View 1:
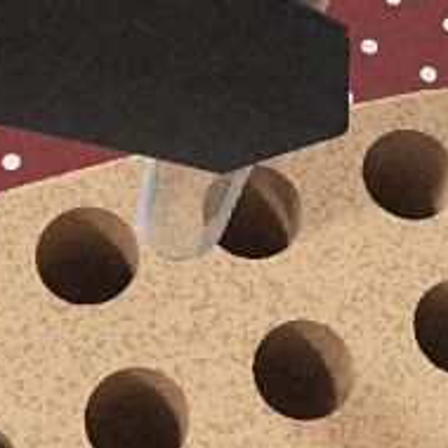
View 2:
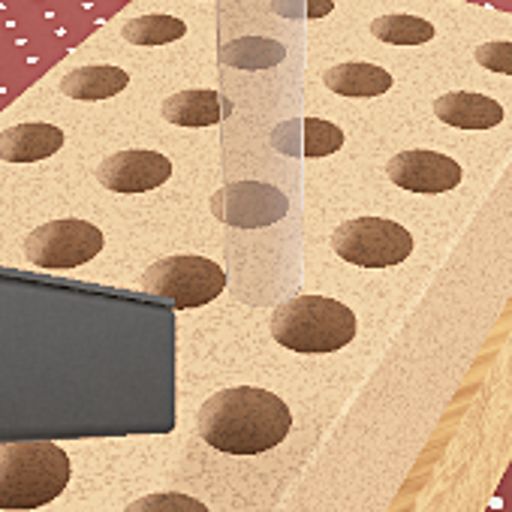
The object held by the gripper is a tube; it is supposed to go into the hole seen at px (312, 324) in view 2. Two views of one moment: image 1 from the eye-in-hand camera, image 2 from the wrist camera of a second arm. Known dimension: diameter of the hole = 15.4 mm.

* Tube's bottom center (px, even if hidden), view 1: [180, 220]
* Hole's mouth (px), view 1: [87, 255]
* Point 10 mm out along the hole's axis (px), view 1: [89, 235]
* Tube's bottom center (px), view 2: [264, 285]
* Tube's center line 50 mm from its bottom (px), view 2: [260, 9]
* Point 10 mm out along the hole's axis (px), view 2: [313, 279]
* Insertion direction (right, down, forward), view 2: [0.04, 0.60, 0.80]
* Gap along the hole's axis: 16.3 mm
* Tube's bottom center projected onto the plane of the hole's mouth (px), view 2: [265, 359]
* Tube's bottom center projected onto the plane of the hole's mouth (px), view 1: [169, 254]
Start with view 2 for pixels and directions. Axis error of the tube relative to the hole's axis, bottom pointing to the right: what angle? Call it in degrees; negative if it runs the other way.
0.0
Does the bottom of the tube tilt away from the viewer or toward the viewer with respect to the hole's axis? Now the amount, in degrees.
Away, 0.2°
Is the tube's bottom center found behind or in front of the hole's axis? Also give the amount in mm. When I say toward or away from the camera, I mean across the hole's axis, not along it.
In front, 9.0 mm
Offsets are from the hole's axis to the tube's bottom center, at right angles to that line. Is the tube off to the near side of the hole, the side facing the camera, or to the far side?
near
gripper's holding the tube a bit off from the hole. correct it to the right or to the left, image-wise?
to the right
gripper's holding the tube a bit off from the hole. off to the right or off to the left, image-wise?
to the left
